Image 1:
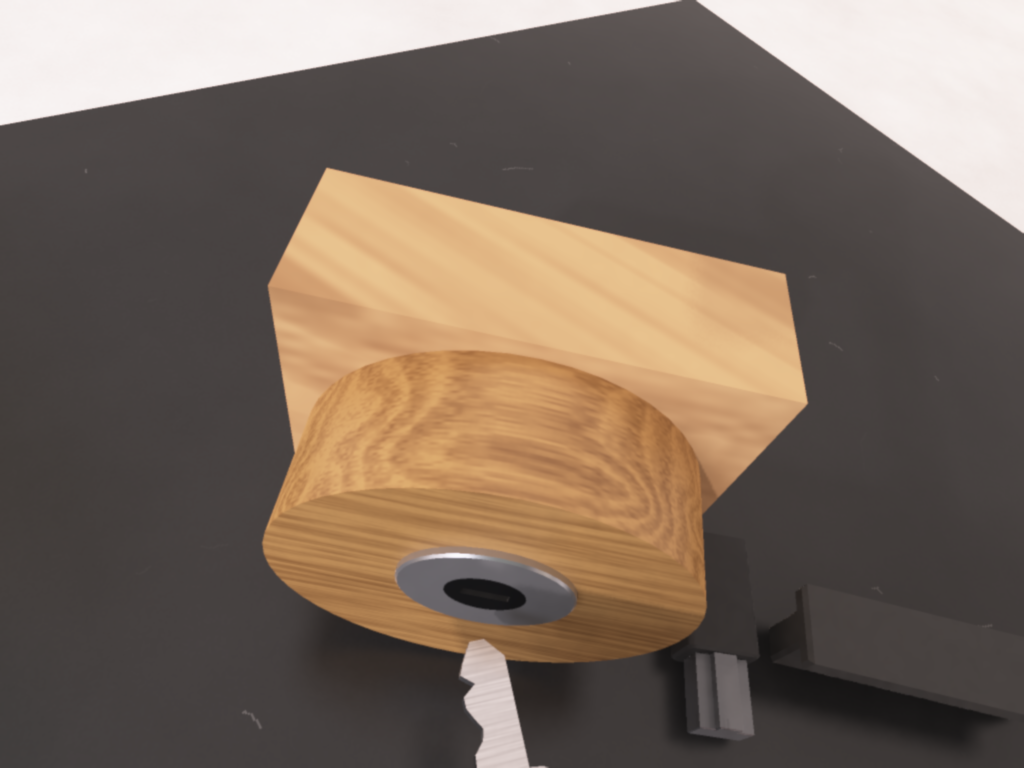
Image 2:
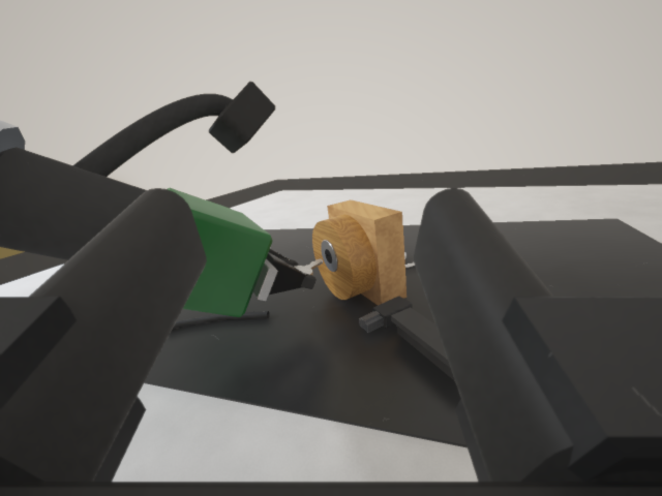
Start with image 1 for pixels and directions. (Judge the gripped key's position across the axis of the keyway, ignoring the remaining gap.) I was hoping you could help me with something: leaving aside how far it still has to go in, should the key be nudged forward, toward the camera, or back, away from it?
forward
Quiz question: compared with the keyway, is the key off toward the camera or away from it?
Away from it
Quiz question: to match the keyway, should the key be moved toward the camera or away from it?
Toward it
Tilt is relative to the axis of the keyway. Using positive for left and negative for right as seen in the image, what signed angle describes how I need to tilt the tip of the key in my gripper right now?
-21.2°
